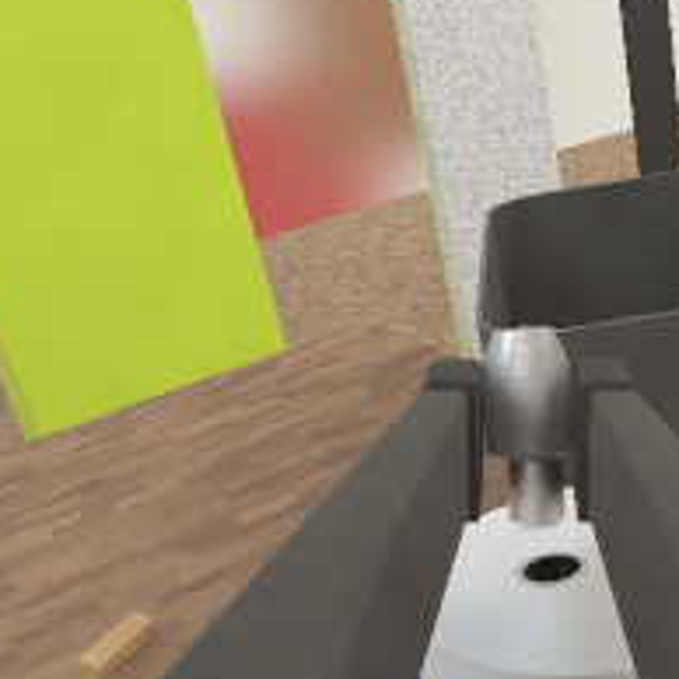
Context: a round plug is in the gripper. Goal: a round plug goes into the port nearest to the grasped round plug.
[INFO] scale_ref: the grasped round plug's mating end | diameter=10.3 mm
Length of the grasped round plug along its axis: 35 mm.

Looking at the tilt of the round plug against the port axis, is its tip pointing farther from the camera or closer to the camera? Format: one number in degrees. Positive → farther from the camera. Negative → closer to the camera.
-9
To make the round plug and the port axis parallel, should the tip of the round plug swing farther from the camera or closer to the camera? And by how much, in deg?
Farther, 9 degrees
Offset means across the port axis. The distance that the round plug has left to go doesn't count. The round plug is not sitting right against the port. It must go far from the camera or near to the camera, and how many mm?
Far from the camera, by 6.6 mm.
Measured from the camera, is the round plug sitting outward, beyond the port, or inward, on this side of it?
Inward
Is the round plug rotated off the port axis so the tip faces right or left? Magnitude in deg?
Left, 4 degrees
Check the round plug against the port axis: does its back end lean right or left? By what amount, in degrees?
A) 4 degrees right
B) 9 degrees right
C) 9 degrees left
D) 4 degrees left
A
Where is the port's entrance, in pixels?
(552, 568)
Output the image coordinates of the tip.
(538, 524)
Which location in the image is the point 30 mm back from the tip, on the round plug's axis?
(524, 357)
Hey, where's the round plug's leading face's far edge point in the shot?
(537, 519)
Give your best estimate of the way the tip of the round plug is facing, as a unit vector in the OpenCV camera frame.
[0.08, 0.98, 0.16]
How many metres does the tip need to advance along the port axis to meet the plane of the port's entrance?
0.0125 m
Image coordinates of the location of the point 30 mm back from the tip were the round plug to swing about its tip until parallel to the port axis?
(513, 364)
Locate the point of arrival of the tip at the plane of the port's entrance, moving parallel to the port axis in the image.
(548, 585)
